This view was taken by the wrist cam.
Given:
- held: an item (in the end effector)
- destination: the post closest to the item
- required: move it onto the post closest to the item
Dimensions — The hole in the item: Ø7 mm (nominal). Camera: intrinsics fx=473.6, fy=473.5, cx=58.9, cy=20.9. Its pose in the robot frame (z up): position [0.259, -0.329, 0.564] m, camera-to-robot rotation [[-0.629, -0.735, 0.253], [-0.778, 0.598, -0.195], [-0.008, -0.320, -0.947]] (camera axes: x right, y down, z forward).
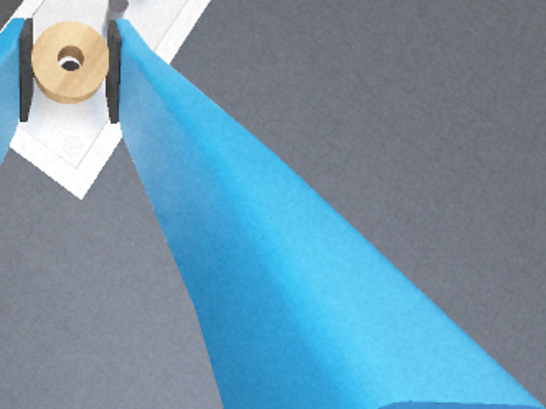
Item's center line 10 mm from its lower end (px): (70, 60)
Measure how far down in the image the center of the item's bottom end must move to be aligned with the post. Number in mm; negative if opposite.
-0.5
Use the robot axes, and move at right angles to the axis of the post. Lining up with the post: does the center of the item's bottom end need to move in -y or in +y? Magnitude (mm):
-y, 0.7 mm
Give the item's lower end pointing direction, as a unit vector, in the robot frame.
[0.02, 0.02, -1.00]
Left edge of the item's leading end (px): (33, 68)
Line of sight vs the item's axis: 13°
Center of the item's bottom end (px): (68, 68)
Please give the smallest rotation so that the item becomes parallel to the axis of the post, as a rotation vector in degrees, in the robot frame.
[-1, 1, 0]
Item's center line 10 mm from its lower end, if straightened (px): (69, 60)
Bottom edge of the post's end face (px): (70, 81)
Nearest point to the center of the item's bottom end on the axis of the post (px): (70, 66)
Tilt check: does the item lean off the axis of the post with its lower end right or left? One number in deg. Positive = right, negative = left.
-2
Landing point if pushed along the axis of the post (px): (68, 72)
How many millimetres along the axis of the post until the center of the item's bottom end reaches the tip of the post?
Hard to tell when looking along the axis: about 0 to 8 mm. A look from the side would help.
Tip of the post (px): (70, 71)
